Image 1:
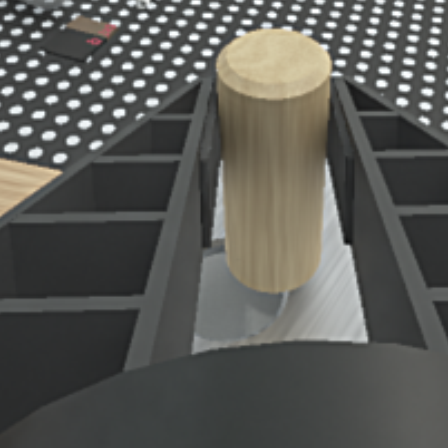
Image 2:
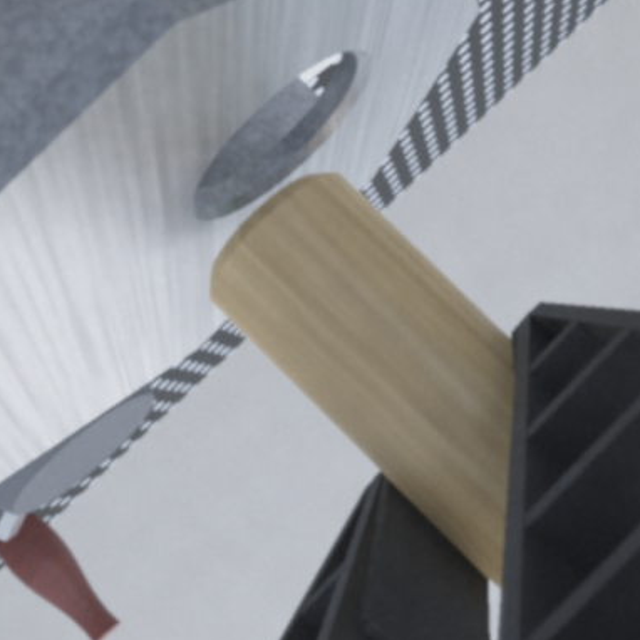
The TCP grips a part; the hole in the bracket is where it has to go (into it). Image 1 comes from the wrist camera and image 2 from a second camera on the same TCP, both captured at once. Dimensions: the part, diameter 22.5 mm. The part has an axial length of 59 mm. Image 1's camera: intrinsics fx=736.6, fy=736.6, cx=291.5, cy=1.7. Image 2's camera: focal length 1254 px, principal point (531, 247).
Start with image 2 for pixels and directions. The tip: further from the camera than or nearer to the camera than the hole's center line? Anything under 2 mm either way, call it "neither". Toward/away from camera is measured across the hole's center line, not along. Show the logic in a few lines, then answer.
Image 2: tip at (266, 227), hole at (284, 136)
Image 1: tip at (273, 257), hole at (227, 286)
Let g be the gap along the axis, d the offset away from image 2's camera, and s the offset to the right in image 2
s ≈ -9.3 mm
In image 2 it looks 6.6 mm out along the axis: 0.96 g + 0.29 d + 0.01 s = 6.6
In image 1 it looks 5.9 mm out along the axis: 0.61 g + 0.76 d + 0.24 s = 5.9
Solving: g = 4.9 mm, d = 6.7 mm
Answer: Further
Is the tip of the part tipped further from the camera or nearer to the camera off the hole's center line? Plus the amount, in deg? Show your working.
If it were straight, the part would be seen about 76° from end-on
It's seen about 75° from end-on
Its rear end leans 76 - 75 = 1° nearer to the camera, so its tip points further from the camera
Answer: 1° further
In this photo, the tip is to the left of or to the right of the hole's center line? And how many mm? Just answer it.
9.3 mm left
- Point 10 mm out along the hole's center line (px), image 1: (227, 257)
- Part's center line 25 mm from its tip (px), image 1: (273, 180)
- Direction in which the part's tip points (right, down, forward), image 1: [-0.01, 0.85, 0.52]
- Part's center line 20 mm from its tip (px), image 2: (379, 337)
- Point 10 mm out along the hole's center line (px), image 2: (341, 195)
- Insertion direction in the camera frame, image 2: [-0.70, -0.71, 0.10]
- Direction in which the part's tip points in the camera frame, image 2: [-0.72, -0.69, 0.10]
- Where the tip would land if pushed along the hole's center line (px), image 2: (240, 199)
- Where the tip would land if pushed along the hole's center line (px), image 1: (273, 271)
